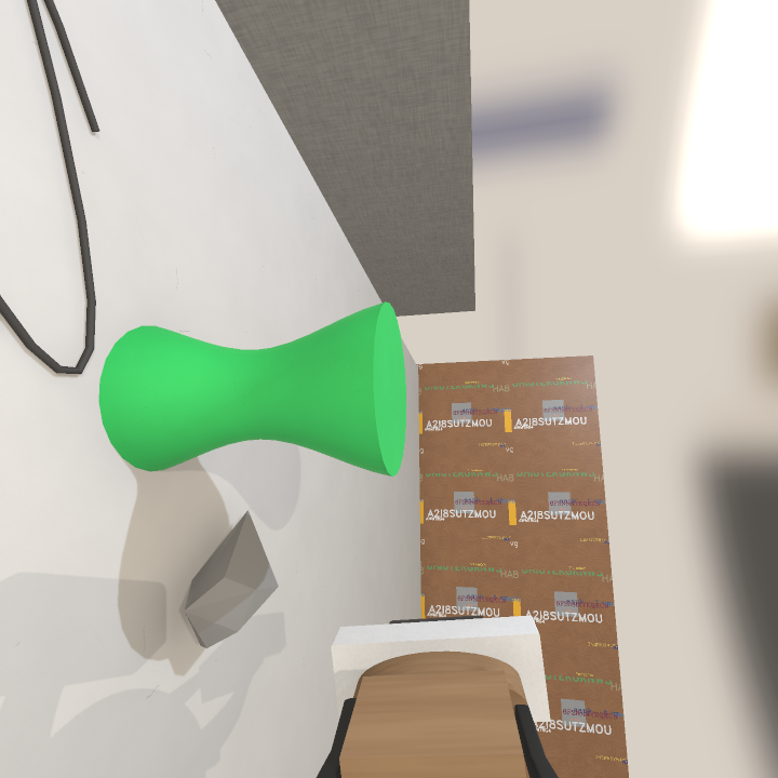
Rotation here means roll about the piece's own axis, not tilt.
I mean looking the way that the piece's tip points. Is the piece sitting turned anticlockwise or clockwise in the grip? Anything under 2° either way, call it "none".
Anticlockwise
